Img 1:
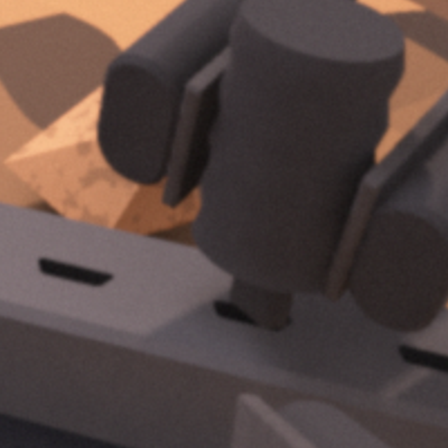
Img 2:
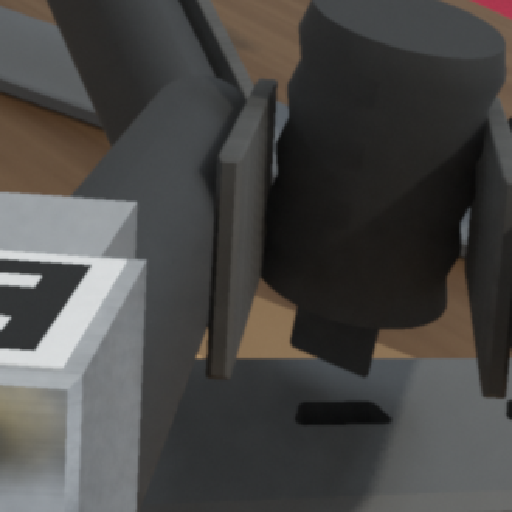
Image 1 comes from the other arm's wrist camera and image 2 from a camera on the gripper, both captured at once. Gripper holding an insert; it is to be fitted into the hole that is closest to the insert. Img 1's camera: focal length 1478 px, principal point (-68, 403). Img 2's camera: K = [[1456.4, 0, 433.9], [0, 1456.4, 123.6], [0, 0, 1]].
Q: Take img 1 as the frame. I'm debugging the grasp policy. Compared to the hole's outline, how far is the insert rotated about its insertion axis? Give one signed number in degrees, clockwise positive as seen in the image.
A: 41°

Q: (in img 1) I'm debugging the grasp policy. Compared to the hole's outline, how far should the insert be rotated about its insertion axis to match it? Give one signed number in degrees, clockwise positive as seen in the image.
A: -41°

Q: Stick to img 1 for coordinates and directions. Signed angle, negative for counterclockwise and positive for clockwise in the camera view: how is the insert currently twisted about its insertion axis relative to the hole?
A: 41°

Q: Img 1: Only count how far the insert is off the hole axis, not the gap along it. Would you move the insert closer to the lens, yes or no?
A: No

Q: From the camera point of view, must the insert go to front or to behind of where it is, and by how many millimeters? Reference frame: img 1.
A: To behind, 4.9 mm

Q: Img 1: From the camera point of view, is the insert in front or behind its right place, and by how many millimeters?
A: In front, 4.9 mm
